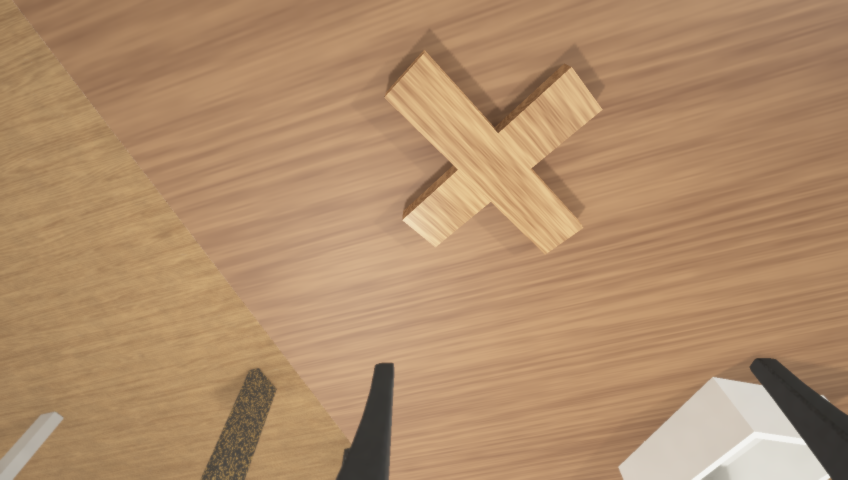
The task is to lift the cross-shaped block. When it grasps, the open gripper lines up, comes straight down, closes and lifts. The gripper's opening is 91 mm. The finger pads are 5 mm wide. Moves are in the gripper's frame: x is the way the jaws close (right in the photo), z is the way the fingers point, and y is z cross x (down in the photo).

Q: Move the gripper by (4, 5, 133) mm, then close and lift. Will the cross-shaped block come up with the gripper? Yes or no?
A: No

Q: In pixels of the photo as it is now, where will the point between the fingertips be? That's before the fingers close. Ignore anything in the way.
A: (496, 173)

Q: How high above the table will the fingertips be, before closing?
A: 18 mm

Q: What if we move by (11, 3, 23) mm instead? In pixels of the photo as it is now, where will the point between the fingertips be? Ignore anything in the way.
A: (582, 309)

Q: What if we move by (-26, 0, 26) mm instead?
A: (463, 298)

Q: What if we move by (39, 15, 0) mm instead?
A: (703, 397)
